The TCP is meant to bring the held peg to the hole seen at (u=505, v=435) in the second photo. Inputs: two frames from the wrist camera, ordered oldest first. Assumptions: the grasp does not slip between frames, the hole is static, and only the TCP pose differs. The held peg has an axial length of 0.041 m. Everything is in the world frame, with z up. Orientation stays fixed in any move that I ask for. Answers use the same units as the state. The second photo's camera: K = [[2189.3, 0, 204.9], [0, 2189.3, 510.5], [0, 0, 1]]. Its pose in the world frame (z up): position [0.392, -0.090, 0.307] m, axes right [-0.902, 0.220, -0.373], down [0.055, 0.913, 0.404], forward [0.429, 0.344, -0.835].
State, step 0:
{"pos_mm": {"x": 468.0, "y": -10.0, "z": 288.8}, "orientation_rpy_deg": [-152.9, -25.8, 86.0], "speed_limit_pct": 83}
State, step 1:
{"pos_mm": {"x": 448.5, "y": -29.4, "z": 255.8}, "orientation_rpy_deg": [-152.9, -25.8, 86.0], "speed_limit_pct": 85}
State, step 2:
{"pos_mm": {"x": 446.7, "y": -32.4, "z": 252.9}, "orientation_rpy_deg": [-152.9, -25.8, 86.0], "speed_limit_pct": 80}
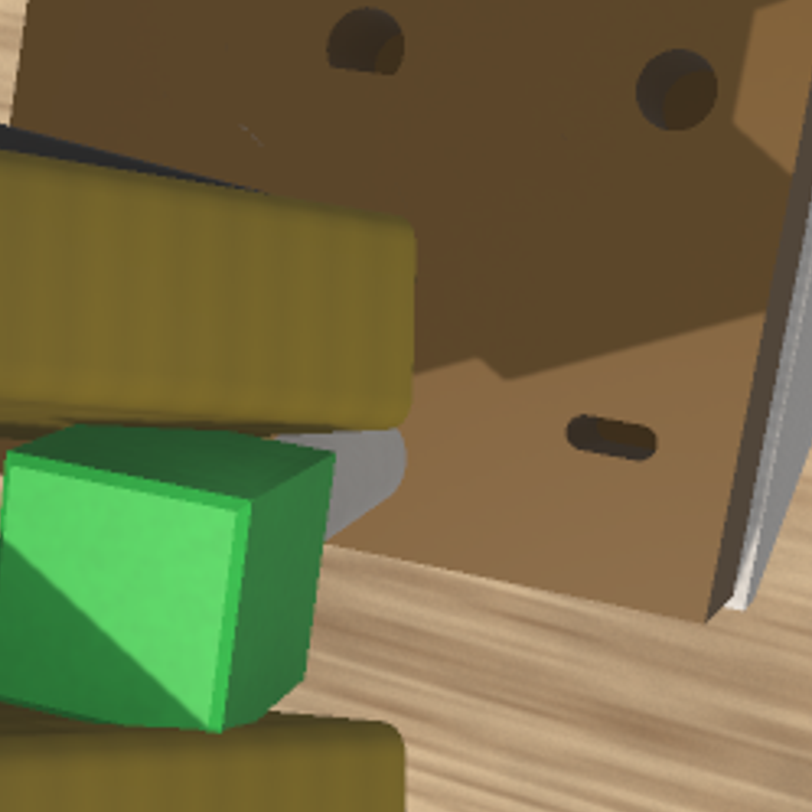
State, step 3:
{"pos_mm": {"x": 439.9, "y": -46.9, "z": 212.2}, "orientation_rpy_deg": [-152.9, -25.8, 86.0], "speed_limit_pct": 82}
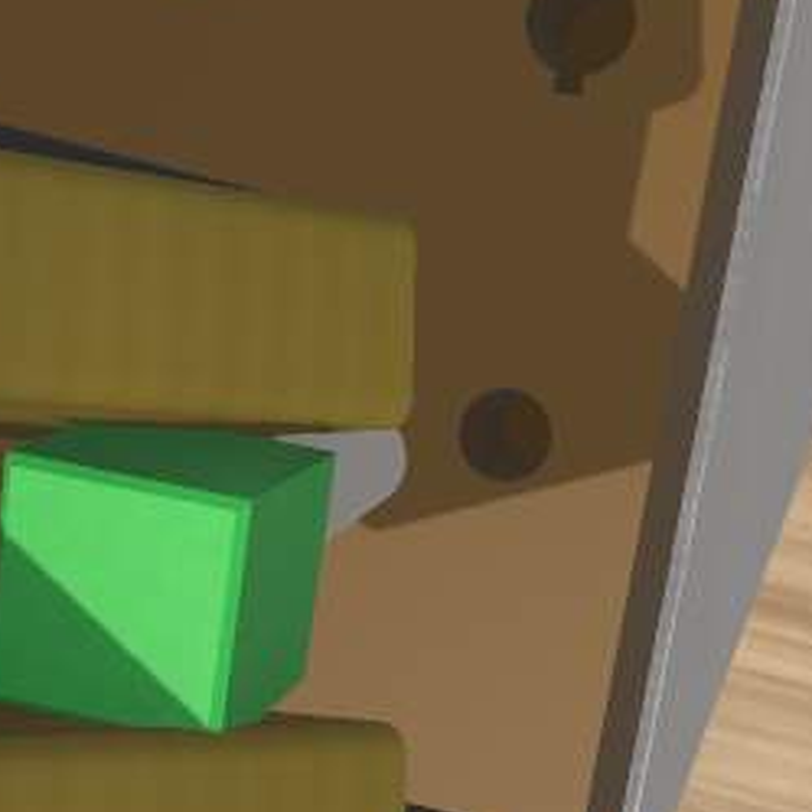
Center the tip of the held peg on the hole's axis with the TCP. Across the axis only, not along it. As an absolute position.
{"x": 436.1, "y": -46.6, "z": 211.9}
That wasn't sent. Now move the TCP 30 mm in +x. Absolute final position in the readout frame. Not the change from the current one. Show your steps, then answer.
Now at {"x": 439.9, "y": -46.9, "z": 212.2}
Move by {"x": 30.0, "y": 0.0, "z": 0.0}
x: 439.9 + 30.0 = 469.9
y: -46.9 + 0.0 = -46.9
z: 212.2 + 0.0 = 212.2
Final answer: {"x": 469.9, "y": -46.9, "z": 212.2}
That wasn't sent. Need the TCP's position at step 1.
{"x": 448.5, "y": -29.4, "z": 255.8}
